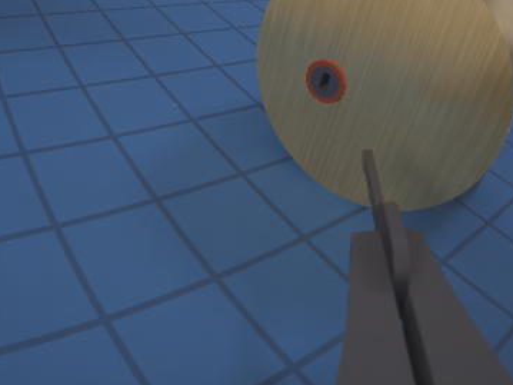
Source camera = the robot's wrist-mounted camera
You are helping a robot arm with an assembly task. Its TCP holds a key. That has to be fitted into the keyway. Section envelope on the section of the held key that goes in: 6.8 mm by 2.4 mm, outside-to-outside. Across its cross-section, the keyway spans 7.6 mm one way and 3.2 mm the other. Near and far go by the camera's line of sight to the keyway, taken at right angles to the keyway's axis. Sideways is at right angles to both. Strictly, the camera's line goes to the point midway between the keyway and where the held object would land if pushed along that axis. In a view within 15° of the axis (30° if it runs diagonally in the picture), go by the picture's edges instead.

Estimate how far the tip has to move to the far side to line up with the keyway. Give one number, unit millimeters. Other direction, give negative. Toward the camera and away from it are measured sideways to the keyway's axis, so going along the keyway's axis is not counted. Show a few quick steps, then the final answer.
Tip at [366, 153], keyway at [324, 82]
Gap along the axis ≈ 28.4 mm
Pushed straight in, it lands at [400, 120]
Its miss has a component of 38.1 px to the near side
Scale that way ≈ 2.29 px/mm
Offset = 38.1 / 2.29 = 16.6 mm
Final answer: 16.6
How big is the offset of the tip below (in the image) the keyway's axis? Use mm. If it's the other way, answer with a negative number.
28.3
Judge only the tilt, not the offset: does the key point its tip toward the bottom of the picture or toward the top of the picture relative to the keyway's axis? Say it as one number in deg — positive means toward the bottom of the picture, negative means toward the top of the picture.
-28
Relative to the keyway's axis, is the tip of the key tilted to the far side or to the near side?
far side
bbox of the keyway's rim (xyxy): [318, 71, 330, 92]
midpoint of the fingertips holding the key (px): [384, 239]
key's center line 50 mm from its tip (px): [391, 274]
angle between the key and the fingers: 0°
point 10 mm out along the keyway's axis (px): [310, 90]
